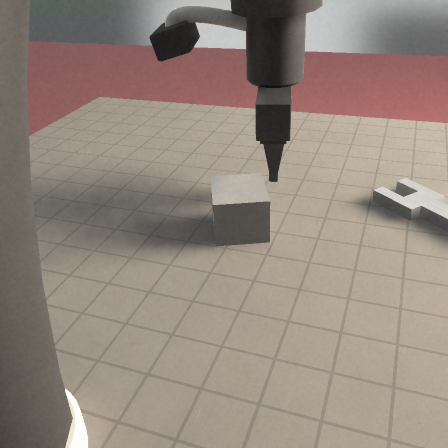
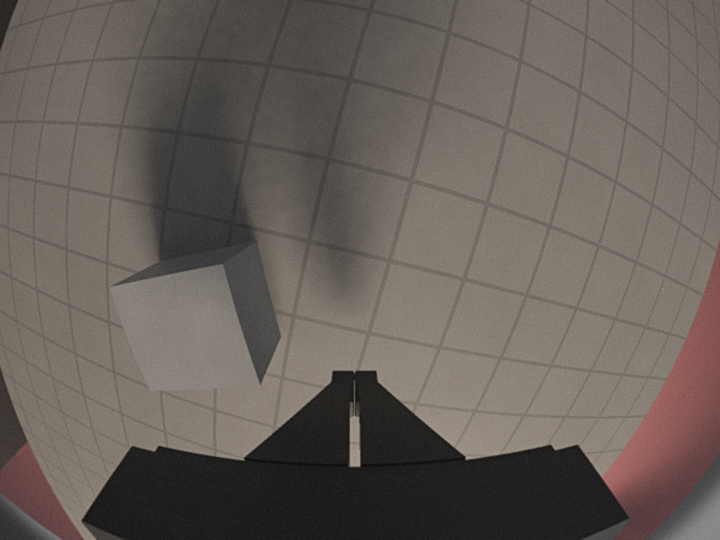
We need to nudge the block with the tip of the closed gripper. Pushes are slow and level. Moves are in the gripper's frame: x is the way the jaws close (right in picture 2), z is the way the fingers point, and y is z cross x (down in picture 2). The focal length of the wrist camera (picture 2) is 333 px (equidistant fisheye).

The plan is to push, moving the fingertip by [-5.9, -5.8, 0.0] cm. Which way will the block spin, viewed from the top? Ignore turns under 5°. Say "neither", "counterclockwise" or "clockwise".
counterclockwise

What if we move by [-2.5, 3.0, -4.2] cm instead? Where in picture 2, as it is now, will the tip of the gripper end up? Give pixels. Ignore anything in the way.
[294, 489]

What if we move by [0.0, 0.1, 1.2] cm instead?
[354, 367]

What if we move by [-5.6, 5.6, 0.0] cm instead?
[255, 454]

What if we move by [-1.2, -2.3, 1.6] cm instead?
[328, 319]

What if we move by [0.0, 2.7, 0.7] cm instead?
[354, 413]
